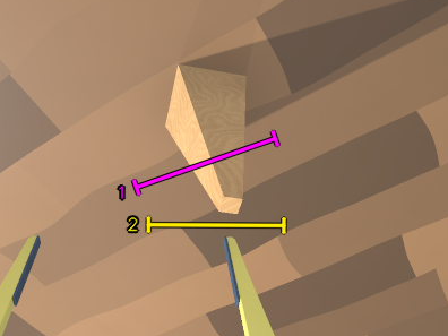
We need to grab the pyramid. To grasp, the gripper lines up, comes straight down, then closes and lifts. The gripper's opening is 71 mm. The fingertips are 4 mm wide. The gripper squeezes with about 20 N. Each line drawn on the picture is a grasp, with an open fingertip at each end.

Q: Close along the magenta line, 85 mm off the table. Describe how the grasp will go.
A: It slips out as the fingers close.
